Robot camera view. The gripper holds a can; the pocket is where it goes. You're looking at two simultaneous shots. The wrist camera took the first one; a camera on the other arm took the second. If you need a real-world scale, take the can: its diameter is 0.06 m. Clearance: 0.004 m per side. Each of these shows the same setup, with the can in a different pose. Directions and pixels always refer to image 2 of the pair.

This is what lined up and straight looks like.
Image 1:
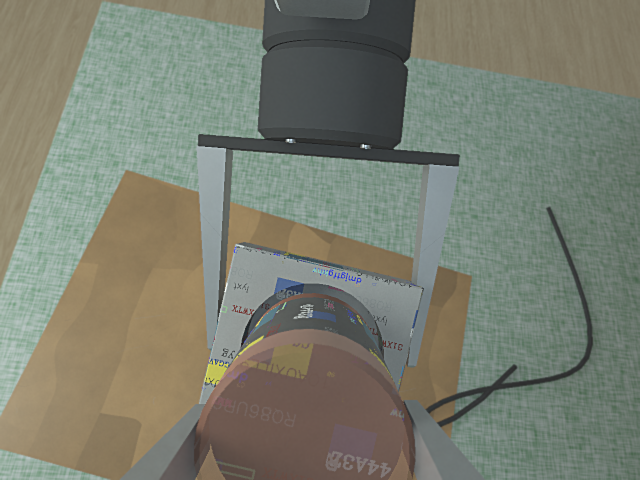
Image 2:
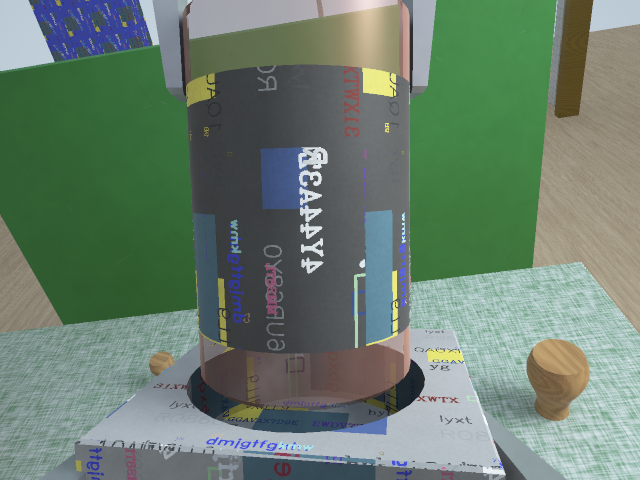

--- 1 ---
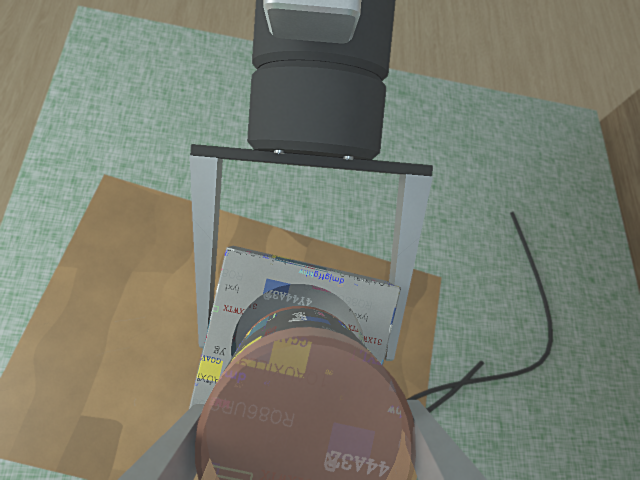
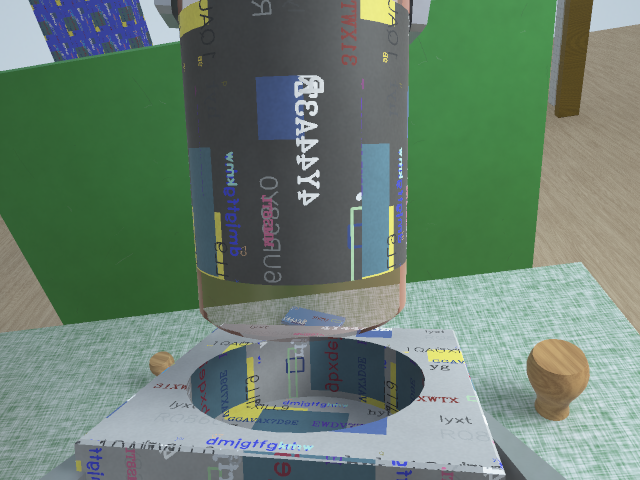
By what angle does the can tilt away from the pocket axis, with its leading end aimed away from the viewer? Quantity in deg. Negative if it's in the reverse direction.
4

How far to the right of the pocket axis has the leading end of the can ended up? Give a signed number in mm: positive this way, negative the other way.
-0.4
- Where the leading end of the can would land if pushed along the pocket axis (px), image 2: (305, 368)
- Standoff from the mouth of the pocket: 19.7 mm
